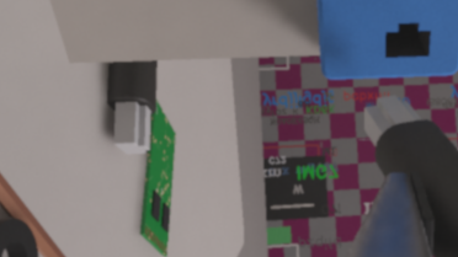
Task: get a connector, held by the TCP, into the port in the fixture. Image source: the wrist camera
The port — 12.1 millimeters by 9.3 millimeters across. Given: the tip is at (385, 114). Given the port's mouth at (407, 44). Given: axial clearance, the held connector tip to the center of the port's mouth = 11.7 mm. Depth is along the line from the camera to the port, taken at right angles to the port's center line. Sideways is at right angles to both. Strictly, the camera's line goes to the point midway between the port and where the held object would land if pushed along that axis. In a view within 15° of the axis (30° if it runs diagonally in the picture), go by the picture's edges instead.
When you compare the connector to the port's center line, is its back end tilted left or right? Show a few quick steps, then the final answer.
Tip at (385, 114)
30 mm back along its center line: (433, 181)
If it were straight, that would be at (403, 176)
The difference has a component of 25.5 px right
At about 4.59 px/mm, that's 25.5 / 4.59 = 5.6 mm
Its back end leans asin(5.6 / 30) = 11° that way, so its tip points left
Final answer: Right
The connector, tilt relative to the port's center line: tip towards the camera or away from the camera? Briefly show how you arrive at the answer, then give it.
Tip at (385, 114)
30 mm back along its center line: (433, 181)
If it were straight, that would be at (403, 176)
The difference has a component of 18.5 px away from the camera
At about 3.75 px/mm, that's 18.5 / 3.75 = 4.9 mm
Its back end leans asin(4.9 / 30) = 9° that way, so its tip points towards the camera
Final answer: Towards
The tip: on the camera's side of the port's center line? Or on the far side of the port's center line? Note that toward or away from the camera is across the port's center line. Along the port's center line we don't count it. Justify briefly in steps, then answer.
Tip at (385, 114), port at (407, 44)
Gap along the axis ≈ 11.7 mm
Pushed straight in, it lands at (379, 96)
Its miss has a component of 37.2 px away from the camera
Scale that way ≈ 3.39 px/mm
Offset = 37.2 / 3.39 = 11.0 mm
Final answer: Far side
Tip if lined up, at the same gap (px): (415, 59)
